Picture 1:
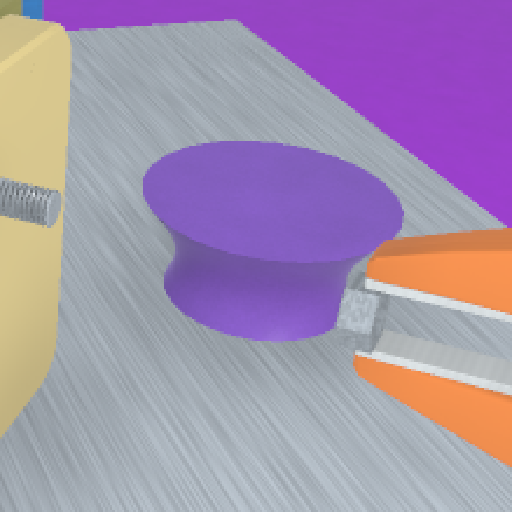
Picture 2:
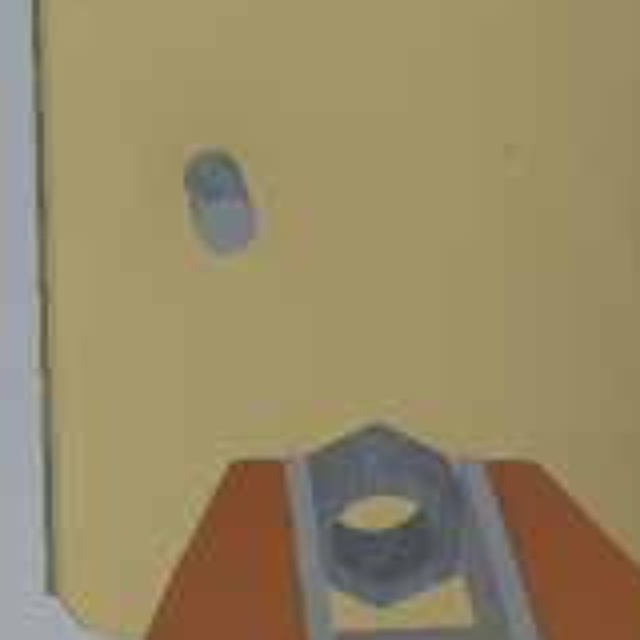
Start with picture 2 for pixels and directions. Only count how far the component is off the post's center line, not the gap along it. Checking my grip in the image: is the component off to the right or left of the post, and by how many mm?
Right, 4.5 mm
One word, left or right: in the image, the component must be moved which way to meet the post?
left
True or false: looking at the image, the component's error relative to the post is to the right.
True
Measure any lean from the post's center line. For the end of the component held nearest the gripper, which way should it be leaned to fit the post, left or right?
right
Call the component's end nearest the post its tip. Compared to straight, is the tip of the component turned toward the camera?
Yes
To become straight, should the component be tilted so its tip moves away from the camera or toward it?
It should be tilted so its tip moves away from the camera.
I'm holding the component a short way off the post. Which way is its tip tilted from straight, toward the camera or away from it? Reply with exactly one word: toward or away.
toward
